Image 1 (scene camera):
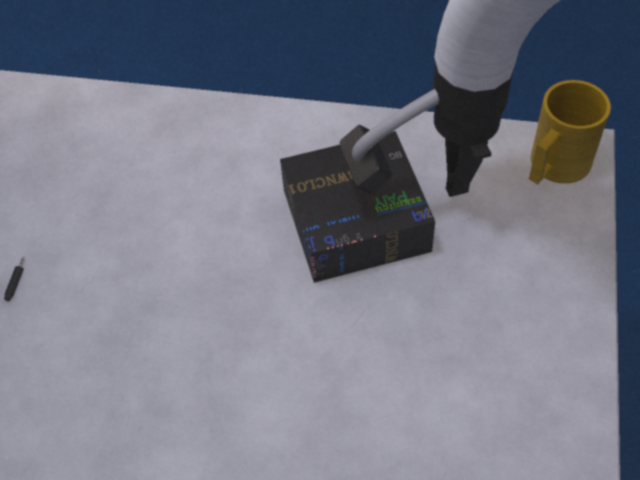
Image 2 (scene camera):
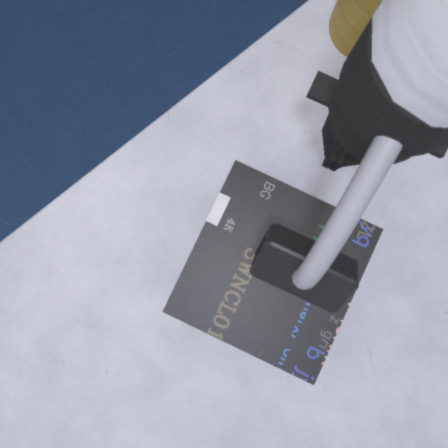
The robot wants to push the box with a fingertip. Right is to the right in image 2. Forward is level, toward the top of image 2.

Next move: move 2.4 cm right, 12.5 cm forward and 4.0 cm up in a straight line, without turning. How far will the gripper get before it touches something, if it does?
About 9.8 cm
